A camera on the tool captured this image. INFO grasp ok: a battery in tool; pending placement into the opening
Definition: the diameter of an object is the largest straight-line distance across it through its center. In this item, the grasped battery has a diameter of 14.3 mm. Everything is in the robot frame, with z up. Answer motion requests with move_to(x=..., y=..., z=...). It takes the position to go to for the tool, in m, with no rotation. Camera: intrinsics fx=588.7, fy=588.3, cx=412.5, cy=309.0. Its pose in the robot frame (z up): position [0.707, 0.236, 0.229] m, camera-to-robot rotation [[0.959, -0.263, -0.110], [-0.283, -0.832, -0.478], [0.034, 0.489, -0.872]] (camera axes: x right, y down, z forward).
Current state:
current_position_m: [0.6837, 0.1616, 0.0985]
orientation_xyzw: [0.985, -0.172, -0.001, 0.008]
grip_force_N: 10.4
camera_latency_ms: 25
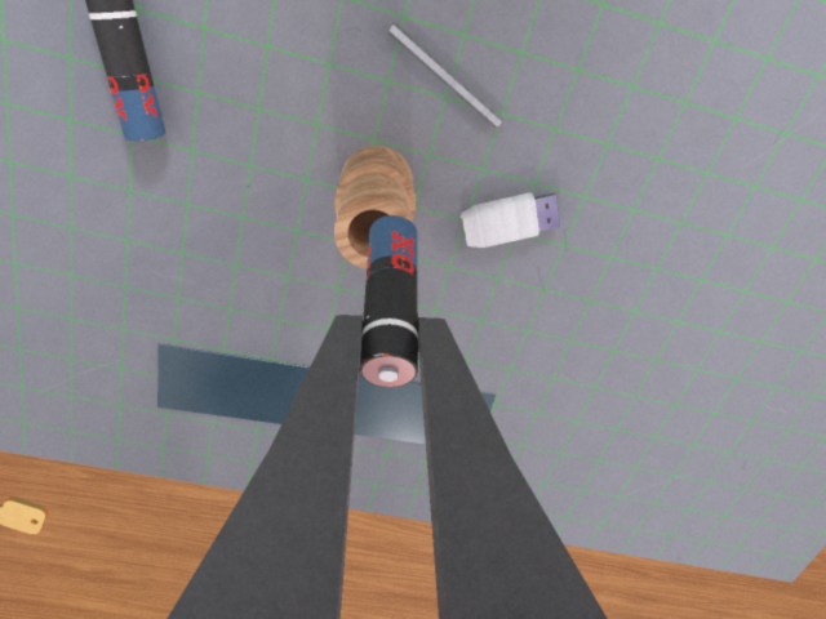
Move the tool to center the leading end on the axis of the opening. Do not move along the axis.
move_to(x=0.6764, y=0.1593, z=0.0985)
